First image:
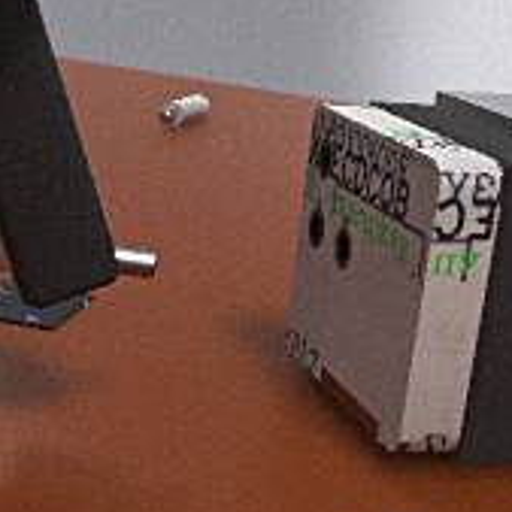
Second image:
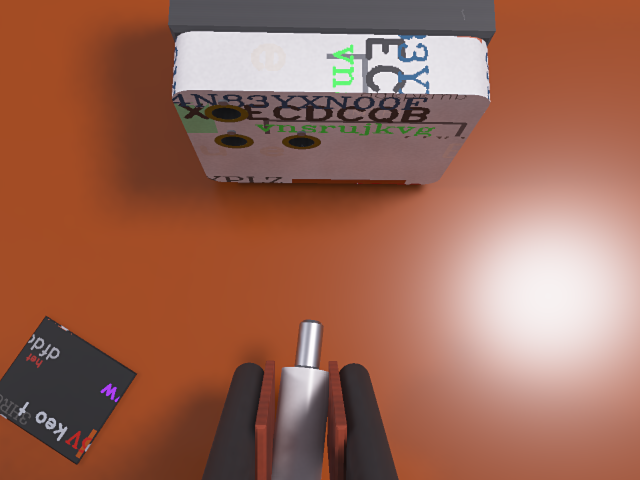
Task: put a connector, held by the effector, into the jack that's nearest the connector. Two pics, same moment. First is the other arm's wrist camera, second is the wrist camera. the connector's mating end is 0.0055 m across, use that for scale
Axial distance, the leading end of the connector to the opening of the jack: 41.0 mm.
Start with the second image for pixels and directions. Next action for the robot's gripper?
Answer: Swing the connector's rear end 6° to the right and 6° away from the viewer, pivoting on its tip. Shift the connector 2.8 mm to the left and 3.7 mm toward the viewer. Then push it straight in.

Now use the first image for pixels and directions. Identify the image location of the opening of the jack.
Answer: (342, 247)

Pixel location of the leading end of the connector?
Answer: (154, 265)

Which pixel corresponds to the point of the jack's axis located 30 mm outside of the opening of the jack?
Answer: (205, 245)

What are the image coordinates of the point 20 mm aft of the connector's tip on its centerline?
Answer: (56, 251)

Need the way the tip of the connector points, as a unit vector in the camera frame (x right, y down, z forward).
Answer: [0.98, 0.13, 0.18]

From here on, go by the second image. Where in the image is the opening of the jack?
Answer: (301, 142)

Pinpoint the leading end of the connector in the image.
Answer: (312, 321)

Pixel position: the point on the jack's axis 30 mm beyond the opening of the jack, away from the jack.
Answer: (300, 269)

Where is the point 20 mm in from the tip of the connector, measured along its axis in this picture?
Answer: (301, 413)

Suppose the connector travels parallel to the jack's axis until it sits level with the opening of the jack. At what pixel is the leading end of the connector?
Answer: (313, 148)

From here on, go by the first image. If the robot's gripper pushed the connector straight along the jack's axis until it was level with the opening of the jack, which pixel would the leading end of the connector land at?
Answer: (345, 268)

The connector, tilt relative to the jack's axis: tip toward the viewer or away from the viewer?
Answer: Toward

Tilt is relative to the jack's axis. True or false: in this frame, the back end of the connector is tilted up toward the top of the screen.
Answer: True

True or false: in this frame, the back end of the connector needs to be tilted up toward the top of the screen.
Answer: False
